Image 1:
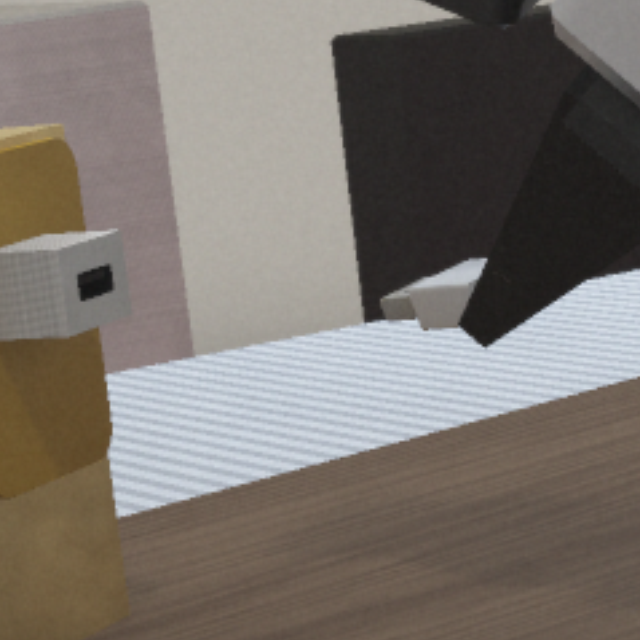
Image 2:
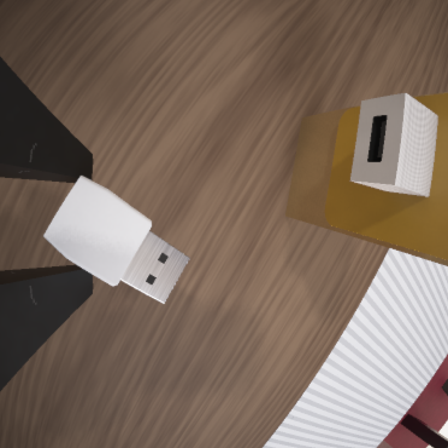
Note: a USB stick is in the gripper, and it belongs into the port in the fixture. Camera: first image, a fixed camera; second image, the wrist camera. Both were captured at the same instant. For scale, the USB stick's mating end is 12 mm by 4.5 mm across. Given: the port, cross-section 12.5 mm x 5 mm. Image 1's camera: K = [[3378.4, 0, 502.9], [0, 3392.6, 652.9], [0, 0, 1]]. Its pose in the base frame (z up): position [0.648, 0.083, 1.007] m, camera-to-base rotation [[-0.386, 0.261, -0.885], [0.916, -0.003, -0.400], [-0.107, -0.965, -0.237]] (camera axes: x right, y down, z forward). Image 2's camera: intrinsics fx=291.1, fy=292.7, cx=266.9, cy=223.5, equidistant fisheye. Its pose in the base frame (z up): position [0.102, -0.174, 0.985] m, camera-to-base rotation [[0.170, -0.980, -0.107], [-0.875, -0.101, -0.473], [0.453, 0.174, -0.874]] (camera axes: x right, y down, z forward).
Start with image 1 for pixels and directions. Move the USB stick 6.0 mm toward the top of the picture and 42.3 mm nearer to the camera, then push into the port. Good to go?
No. Tilt the USB stick's tail end 30 degrees further from the camera, pivoting on its tip. Twist it 10 degrees clockwise, as seen from its tail end. Then make that move, and guide it straight in.
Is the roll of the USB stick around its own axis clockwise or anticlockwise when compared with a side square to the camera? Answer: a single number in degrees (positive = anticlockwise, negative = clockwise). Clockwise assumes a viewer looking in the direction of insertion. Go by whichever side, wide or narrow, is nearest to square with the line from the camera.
+16
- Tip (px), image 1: (406, 299)
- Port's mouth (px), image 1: (95, 282)
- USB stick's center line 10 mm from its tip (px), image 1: (437, 296)
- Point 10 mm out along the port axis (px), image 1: (144, 279)
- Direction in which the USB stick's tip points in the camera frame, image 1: [-0.60, -0.02, 0.80]
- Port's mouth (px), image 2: (377, 138)
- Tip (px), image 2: (174, 278)
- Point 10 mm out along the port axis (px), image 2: (349, 126)
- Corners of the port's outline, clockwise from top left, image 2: (373, 116), (387, 114), (381, 162), (367, 162)
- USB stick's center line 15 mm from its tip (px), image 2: (118, 244)
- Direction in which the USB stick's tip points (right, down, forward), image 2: [0.63, 0.54, 0.55]
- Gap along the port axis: 41.8 mm
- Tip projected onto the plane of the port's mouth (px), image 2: (320, 281)
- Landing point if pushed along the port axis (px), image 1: (209, 309)
